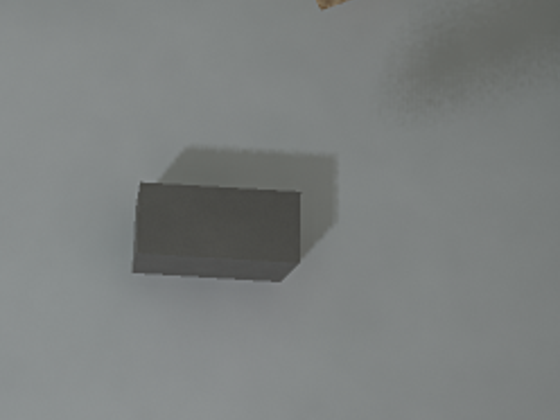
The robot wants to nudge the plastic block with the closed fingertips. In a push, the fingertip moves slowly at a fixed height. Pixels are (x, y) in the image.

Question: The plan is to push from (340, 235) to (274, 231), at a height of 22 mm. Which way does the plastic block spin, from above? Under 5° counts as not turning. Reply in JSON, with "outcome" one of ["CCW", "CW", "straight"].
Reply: {"outcome": "straight"}
